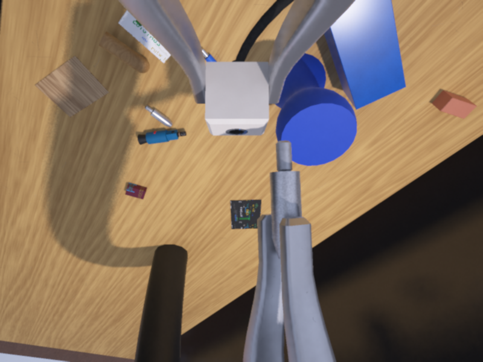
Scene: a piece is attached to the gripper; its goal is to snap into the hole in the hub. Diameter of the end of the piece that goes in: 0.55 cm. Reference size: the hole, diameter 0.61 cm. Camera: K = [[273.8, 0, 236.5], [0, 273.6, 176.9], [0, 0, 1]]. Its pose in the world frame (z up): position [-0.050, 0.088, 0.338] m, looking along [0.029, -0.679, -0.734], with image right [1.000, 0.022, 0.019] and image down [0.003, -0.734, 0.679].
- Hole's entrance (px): [236, 131]
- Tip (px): [283, 141]
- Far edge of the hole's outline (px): [237, 133]
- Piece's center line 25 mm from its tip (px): [286, 211]
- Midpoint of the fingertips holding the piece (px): [281, 215]
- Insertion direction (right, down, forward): [0.00, -0.99, 0.12]
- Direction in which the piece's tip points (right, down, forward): [-0.04, -1.00, 0.03]

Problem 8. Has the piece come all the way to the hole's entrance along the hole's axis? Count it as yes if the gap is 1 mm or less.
No
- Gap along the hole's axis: 7 mm
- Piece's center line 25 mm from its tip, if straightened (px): [284, 211]

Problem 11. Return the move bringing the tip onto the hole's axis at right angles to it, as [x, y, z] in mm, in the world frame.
[-16.4, -9.0, -7.7]

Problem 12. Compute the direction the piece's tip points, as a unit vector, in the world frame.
[-0.04, 0.71, -0.70]

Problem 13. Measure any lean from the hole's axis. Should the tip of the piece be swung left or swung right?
It should be swung right.

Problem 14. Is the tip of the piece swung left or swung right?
It's swung left.

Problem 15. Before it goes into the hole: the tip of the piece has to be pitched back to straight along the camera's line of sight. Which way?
Away from the lens

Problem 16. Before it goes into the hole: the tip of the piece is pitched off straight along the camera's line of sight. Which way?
Toward the lens

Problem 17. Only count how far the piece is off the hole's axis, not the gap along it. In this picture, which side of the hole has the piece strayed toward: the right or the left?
It has strayed toward the right.

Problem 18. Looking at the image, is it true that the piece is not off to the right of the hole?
No

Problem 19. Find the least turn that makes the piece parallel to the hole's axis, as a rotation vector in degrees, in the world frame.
[-5, -2, -1]

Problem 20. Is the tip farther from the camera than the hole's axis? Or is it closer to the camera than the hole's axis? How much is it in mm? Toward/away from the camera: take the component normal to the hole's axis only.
Closer, 10 mm

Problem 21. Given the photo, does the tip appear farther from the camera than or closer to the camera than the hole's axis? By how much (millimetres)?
Closer, 10 mm
